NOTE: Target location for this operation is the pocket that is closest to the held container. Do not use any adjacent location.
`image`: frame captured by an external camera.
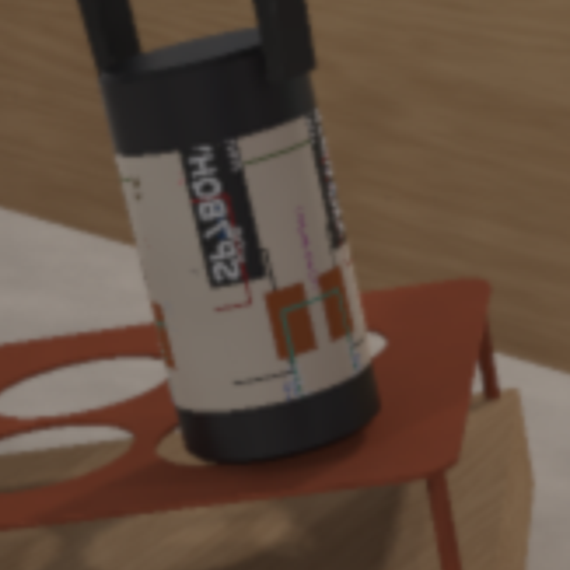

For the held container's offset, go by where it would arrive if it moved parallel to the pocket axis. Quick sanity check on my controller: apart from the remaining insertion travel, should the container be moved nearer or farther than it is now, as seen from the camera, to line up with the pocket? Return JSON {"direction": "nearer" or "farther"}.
{"direction": "farther"}
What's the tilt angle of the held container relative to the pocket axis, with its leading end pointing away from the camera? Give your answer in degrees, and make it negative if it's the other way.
-2.0
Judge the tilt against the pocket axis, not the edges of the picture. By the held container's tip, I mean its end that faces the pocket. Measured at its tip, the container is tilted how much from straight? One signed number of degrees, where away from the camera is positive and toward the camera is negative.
-2.0°
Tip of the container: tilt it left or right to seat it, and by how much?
Left by 1.8°
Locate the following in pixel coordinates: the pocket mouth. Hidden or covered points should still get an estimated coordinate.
(259, 427)
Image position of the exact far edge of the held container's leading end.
(279, 408)
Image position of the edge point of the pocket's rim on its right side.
(364, 407)
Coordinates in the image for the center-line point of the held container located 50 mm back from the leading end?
(241, 245)
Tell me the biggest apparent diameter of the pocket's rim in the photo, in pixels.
213 px
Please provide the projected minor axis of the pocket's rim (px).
64 px
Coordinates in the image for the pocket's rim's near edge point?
(264, 460)
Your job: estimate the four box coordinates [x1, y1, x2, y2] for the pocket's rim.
[154, 391, 364, 465]
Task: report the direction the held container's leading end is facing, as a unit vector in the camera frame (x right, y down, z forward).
[0.23, 0.94, 0.24]
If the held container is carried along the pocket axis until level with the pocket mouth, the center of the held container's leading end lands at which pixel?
(286, 443)
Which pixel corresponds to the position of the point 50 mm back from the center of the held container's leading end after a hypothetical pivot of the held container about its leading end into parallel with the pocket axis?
(248, 245)
